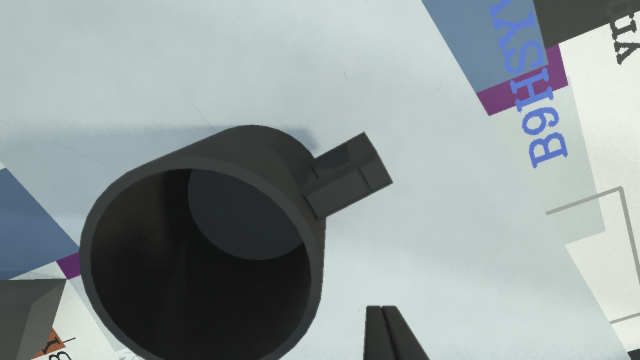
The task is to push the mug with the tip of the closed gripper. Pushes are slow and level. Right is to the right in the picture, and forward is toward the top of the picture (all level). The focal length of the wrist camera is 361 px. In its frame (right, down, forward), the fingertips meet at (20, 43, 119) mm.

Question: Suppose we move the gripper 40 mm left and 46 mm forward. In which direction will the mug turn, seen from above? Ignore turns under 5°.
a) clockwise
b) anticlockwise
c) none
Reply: b
